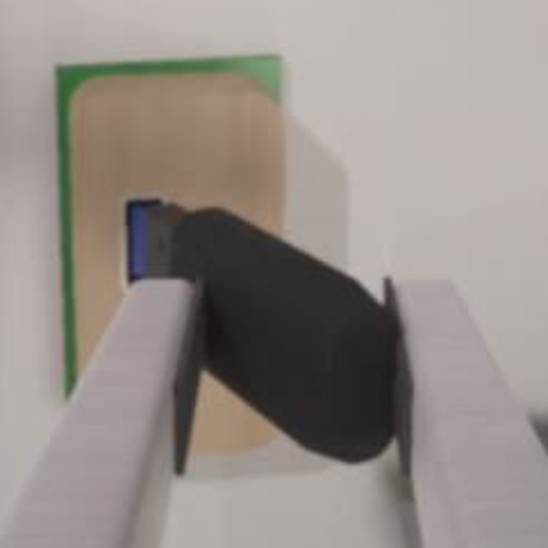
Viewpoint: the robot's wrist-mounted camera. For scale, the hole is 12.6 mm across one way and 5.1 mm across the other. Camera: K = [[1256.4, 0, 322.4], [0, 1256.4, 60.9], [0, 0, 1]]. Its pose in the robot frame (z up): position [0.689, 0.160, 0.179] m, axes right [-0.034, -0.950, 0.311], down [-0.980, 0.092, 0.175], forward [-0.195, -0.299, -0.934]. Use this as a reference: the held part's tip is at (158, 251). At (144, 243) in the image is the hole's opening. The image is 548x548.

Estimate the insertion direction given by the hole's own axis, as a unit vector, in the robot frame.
[0.00, -0.11, -0.99]
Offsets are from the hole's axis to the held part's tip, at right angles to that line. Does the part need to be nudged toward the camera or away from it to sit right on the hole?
Away from it
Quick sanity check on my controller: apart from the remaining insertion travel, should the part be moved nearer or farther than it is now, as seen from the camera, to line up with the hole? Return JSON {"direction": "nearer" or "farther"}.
{"direction": "farther"}
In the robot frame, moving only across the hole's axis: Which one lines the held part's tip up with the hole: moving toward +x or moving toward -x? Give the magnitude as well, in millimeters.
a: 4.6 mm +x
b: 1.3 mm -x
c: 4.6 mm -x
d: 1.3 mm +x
c
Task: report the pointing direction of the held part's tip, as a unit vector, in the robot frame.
[0.01, 0.24, -0.97]
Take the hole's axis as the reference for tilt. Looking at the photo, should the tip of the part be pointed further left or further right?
It should be pointed further right.
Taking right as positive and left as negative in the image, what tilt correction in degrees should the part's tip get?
20°
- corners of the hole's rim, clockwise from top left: (125, 199), (162, 197), (164, 285), (126, 288)
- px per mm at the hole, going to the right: 7.5
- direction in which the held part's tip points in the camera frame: [-0.53, -0.15, 0.83]
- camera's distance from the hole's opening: 17.4 cm
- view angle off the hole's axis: 19°
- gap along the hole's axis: 16.9 mm
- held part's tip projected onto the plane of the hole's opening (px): (148, 210)
